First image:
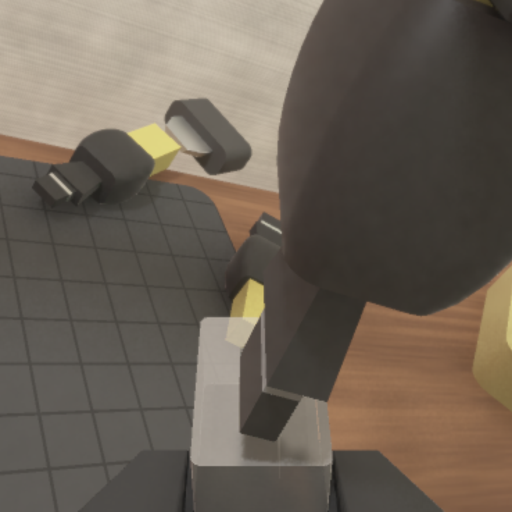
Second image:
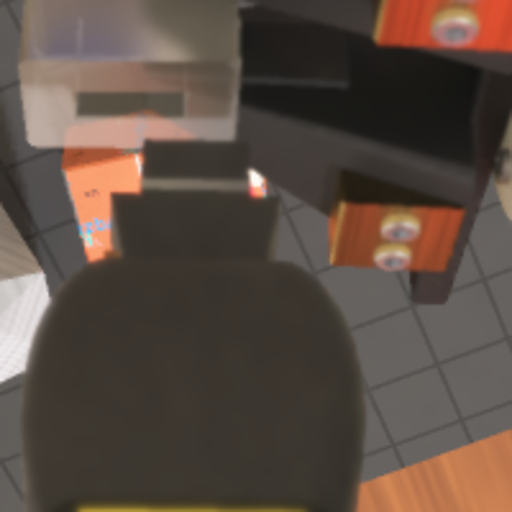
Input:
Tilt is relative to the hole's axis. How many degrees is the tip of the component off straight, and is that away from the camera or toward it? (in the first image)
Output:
2°, toward the camera
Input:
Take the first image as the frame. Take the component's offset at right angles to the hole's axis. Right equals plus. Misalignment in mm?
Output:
-0.6 mm
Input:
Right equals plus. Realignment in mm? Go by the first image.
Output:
0.6 mm
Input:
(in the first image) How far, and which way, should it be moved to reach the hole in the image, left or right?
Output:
0.6 mm right
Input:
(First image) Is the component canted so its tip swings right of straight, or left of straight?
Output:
Left
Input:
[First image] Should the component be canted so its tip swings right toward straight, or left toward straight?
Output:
Right
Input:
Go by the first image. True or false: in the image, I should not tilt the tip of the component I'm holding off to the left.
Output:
True
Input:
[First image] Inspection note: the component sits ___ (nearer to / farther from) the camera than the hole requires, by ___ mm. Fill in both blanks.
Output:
Nearer to, 8.1 mm
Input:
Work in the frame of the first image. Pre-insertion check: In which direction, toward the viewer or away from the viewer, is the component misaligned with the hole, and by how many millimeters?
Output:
Toward the viewer, 8.1 mm
